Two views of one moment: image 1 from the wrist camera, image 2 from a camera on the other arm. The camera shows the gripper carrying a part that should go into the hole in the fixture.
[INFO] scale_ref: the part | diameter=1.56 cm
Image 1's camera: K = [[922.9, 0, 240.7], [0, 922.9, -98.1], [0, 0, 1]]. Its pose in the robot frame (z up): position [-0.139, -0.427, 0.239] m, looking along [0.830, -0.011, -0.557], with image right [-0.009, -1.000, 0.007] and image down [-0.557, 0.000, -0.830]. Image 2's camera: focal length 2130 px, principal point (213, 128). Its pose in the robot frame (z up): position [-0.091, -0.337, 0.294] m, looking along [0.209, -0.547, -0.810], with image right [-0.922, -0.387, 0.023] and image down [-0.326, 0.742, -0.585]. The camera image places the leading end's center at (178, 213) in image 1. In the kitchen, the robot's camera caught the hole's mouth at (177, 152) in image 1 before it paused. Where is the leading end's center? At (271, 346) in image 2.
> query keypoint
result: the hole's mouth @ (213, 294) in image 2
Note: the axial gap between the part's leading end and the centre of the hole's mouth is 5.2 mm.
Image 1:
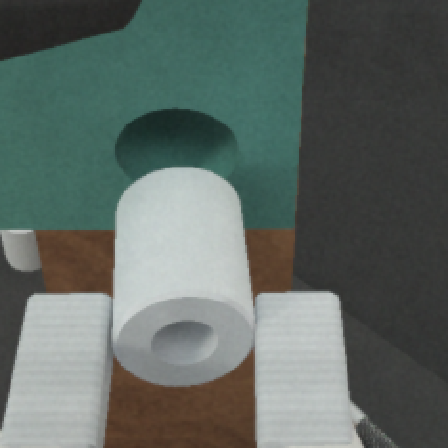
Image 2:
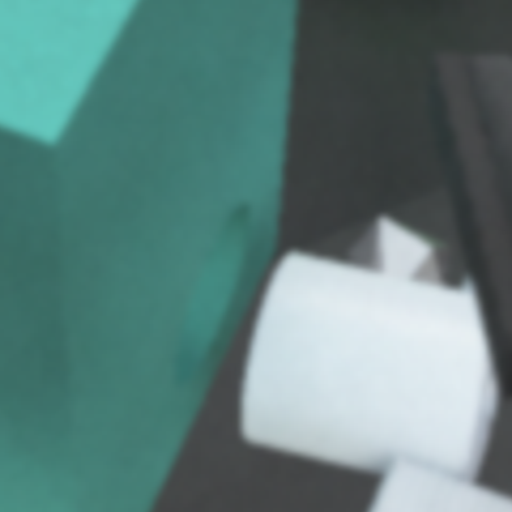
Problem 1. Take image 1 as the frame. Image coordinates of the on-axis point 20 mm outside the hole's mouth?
(168, 297)
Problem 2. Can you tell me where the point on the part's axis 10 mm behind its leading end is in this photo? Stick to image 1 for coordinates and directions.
(181, 280)
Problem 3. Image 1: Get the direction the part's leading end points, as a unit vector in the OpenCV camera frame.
[-0.09, -0.47, 0.88]
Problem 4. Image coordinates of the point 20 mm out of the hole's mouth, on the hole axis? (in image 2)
(449, 382)
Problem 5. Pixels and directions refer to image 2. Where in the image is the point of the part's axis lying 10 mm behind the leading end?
(390, 375)
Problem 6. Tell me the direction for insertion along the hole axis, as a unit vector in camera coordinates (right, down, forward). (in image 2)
[-0.92, -0.33, 0.21]
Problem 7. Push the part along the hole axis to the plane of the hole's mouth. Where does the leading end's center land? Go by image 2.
(212, 324)
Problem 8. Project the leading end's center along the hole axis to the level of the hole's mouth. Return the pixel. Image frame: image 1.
(180, 179)
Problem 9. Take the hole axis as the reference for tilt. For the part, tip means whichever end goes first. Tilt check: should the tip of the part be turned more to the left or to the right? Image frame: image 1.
right
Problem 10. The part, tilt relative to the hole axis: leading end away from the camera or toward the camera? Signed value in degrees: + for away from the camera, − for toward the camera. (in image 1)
6
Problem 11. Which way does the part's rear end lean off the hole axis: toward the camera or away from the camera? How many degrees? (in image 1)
Toward, 6 degrees
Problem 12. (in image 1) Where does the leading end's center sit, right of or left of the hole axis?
Right
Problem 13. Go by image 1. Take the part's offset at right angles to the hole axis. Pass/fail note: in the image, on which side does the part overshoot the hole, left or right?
Right
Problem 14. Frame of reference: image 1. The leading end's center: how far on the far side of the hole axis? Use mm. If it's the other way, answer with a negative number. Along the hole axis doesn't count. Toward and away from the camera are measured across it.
5.1
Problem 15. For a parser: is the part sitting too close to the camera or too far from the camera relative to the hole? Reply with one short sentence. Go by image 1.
It is too far from the camera.
